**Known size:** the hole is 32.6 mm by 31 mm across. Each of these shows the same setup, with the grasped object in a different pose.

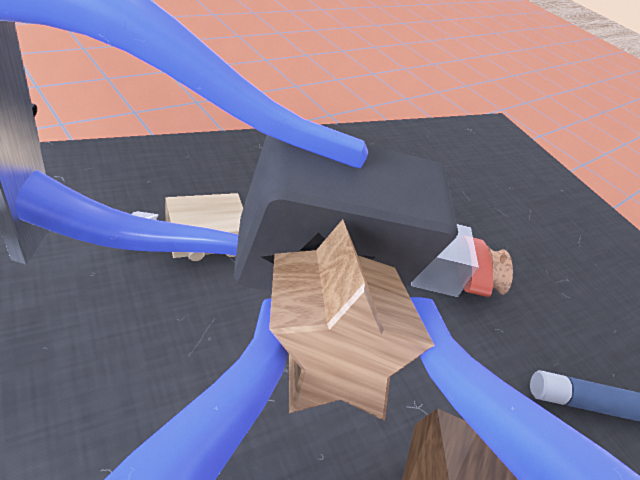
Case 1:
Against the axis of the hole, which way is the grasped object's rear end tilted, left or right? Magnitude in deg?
Right, 3.9°

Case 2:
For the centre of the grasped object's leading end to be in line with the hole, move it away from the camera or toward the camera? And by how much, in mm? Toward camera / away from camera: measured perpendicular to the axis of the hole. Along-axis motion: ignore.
Away, 10.5 mm

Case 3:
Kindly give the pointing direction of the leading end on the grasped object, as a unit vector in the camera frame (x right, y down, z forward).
[-0.06, -0.35, 0.94]

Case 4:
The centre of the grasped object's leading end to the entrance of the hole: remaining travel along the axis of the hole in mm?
9.6 mm

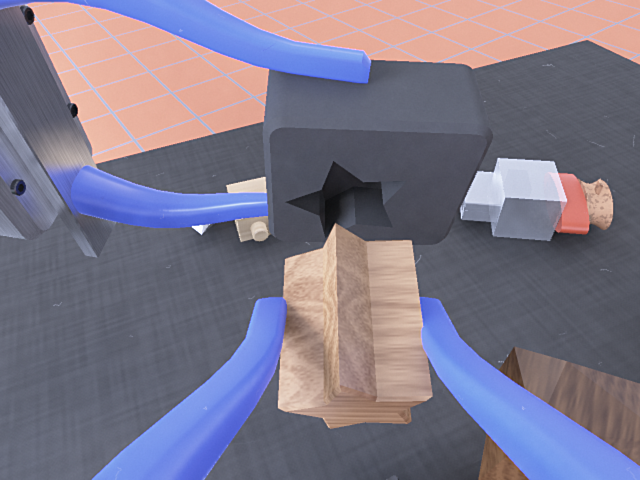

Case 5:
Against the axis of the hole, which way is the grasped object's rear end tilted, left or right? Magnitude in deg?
0.0°

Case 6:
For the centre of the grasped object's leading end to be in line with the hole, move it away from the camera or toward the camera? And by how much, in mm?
0.0 mm

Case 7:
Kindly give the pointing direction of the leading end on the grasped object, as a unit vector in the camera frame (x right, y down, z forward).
[0.00, -0.82, 0.57]

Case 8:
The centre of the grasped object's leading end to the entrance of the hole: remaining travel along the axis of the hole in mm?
17.2 mm

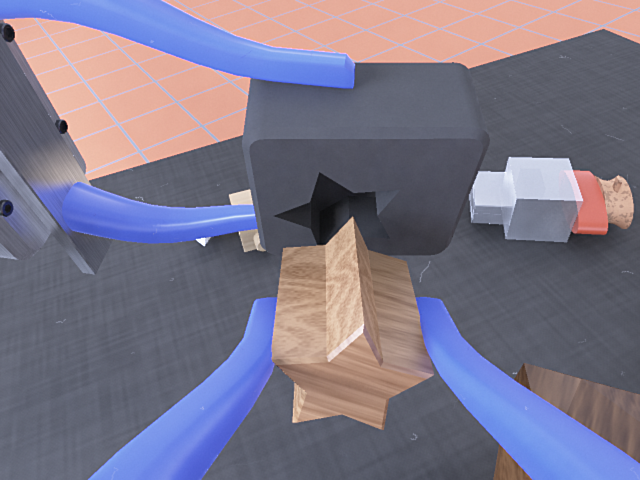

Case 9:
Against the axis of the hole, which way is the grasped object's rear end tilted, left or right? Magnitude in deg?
Right, 0.8°

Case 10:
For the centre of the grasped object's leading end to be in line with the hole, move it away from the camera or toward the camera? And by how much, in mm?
Toward, 8.2 mm

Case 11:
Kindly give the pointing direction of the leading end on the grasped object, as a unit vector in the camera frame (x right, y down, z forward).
[0.01, -0.56, 0.83]

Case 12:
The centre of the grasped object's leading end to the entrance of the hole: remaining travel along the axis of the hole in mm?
10.7 mm
